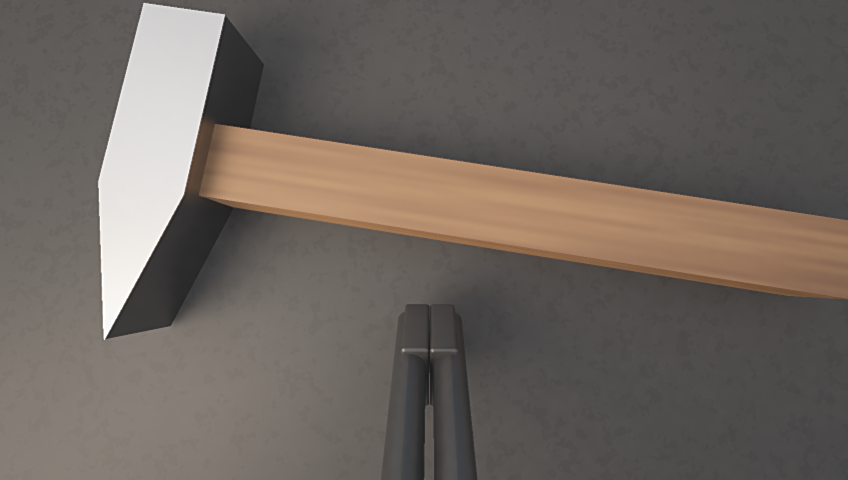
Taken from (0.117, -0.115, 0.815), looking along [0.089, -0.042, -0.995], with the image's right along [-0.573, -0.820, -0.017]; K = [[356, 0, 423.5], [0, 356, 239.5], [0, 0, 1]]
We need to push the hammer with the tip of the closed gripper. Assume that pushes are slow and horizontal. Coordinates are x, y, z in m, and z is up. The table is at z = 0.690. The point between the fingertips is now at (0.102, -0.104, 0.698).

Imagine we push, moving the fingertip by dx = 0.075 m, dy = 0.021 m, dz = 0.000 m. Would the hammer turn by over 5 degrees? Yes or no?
Yes
